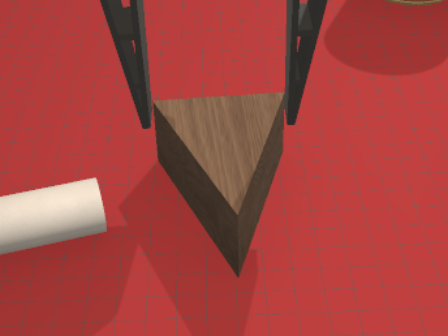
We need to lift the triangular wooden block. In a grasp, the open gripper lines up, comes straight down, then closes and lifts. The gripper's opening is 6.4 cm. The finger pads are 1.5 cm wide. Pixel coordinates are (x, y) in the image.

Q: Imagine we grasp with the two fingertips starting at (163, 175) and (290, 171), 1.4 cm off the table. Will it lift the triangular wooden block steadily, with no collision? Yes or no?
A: Yes
